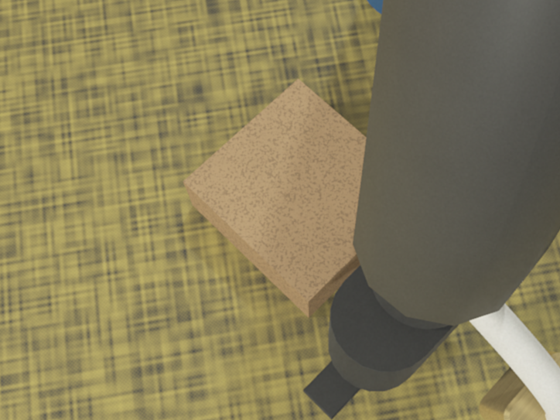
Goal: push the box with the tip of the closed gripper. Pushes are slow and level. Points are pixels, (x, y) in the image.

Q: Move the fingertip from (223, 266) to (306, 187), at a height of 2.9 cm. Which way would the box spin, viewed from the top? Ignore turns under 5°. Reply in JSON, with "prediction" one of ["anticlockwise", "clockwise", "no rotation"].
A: {"prediction": "no rotation"}
